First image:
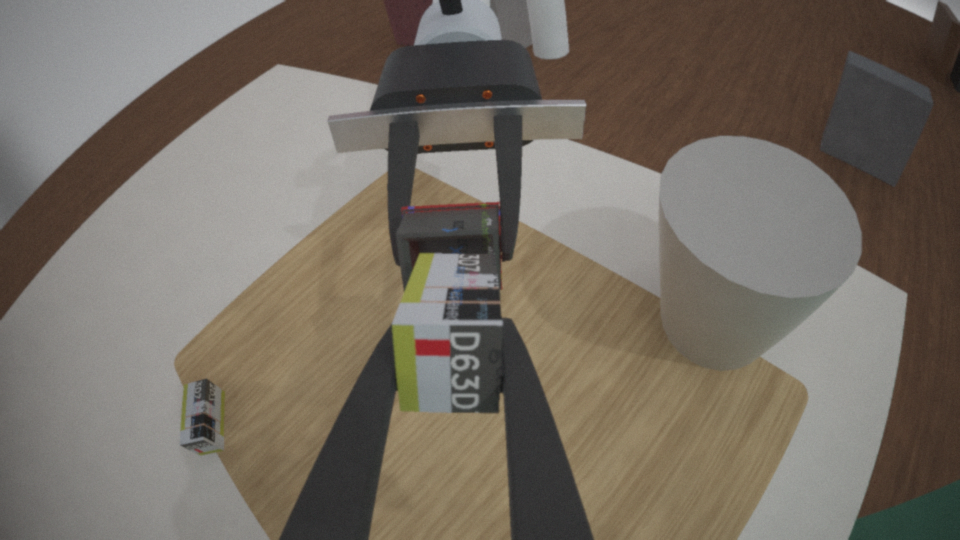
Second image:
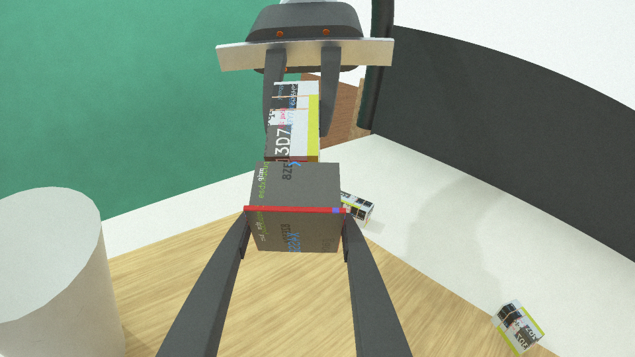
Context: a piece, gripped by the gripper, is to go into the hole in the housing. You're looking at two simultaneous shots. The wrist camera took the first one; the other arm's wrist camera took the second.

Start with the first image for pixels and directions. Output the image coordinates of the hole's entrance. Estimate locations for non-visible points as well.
(450, 277)
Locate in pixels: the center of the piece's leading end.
(457, 288)
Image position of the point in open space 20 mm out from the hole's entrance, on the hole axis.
(446, 307)
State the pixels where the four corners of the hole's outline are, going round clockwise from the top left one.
(407, 243), (487, 239), (490, 308), (416, 311)
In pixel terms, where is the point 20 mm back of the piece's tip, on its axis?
(454, 315)
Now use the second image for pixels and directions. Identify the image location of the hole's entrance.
(298, 186)
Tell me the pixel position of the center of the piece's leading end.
(293, 170)
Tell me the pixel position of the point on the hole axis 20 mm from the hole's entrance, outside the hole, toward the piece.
(300, 153)
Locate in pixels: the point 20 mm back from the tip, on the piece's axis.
(295, 137)
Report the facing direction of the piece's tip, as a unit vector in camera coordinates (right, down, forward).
[-0.01, 0.86, -0.51]
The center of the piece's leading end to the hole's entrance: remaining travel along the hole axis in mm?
9 mm
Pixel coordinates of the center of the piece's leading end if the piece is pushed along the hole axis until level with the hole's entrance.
(292, 185)
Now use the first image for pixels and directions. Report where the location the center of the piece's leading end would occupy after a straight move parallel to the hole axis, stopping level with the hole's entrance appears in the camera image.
(458, 276)
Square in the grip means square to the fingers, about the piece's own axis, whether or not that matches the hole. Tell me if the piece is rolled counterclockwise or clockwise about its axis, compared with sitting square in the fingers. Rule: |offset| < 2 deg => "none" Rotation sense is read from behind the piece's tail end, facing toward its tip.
none
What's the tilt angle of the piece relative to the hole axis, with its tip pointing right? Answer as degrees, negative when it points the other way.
1
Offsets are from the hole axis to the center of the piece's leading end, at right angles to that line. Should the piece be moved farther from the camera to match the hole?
Yes
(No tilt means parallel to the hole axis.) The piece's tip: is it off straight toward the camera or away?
Away, by 7°.
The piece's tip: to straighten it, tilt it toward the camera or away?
Toward, by 7°.
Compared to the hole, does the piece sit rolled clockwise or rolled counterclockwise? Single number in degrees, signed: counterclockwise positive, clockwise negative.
-4
